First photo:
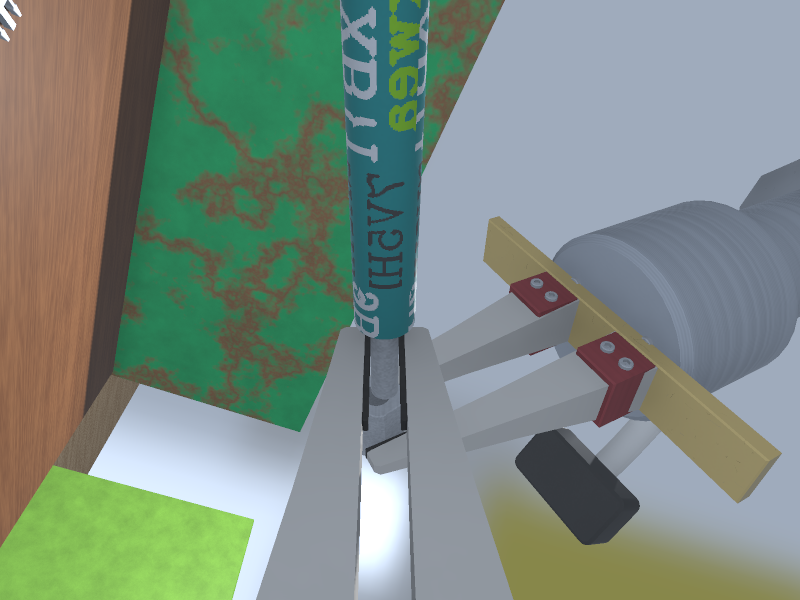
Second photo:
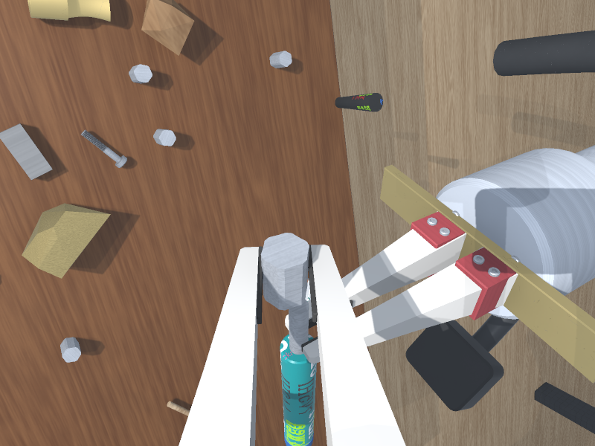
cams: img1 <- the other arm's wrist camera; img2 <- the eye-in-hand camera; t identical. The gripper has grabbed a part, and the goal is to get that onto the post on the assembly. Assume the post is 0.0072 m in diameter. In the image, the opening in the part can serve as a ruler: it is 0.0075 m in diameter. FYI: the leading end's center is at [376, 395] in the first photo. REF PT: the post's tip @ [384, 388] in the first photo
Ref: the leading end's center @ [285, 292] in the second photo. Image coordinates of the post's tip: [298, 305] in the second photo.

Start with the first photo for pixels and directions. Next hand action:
Swing the part's rear end 3 deg left, pivoting on its leading end. Shift the part 2.2 mm right and 3.8 mm toward the camera. Then push it straight on.
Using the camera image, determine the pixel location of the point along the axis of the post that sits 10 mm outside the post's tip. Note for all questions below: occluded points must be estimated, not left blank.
[384, 412]
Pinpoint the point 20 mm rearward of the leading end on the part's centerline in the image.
[380, 437]
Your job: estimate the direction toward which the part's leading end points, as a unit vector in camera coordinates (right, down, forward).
[-0.03, -0.75, -0.66]
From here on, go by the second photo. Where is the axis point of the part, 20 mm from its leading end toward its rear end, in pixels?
[285, 251]
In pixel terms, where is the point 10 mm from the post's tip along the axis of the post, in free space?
[298, 286]
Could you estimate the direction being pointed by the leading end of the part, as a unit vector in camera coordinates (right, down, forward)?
[-0.01, 0.73, 0.69]
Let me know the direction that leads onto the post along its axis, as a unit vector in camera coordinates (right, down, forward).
[0.00, 0.76, 0.65]
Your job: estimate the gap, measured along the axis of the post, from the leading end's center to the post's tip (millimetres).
7.1 mm
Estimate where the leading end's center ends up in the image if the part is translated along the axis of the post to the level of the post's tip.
[286, 305]
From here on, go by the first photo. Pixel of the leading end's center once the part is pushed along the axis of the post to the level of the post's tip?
[376, 378]
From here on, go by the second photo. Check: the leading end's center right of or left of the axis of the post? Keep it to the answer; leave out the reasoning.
left
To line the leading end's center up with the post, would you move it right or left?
right
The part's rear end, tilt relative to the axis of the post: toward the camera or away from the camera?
toward
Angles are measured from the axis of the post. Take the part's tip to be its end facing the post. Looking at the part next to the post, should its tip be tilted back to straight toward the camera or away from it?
Its tip should be tilted back toward the camera.
